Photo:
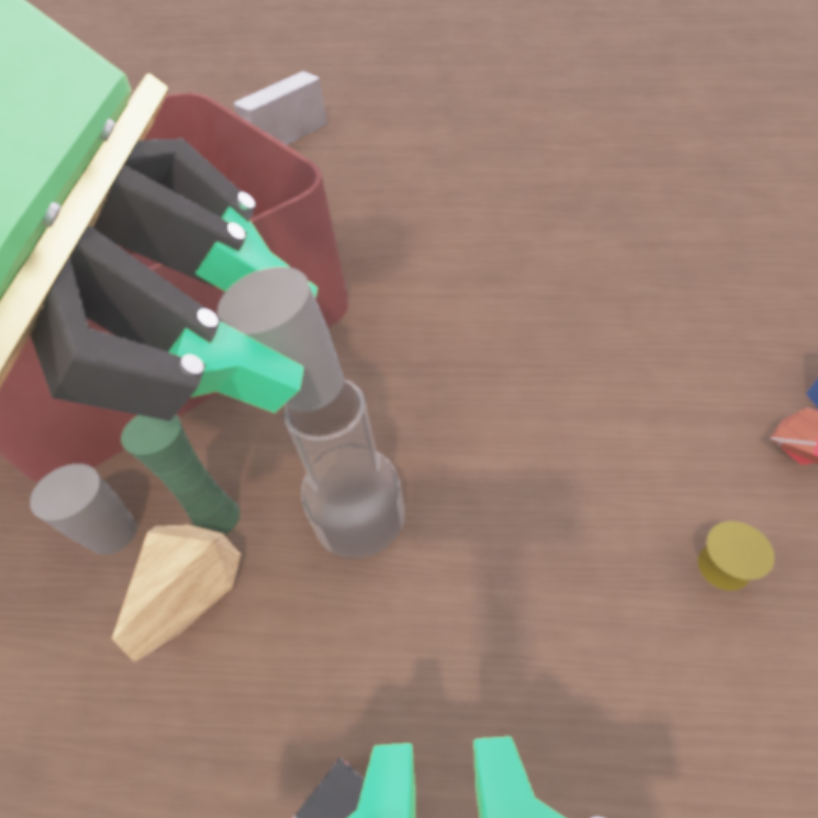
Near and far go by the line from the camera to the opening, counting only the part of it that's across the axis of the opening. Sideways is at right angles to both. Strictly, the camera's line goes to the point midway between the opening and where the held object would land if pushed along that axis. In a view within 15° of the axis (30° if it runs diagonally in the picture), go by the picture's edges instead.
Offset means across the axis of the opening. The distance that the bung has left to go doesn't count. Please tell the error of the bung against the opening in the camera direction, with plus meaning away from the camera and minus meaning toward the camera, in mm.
+2 mm
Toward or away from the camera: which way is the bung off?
Away from the camera
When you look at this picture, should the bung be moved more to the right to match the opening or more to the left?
right
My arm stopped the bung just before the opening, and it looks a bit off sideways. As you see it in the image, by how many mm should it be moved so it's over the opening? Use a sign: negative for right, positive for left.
-1 mm
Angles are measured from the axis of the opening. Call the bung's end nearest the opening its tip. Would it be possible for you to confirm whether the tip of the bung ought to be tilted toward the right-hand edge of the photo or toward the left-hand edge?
It ought to be tilted toward the left-hand edge.
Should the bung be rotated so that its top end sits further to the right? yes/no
yes
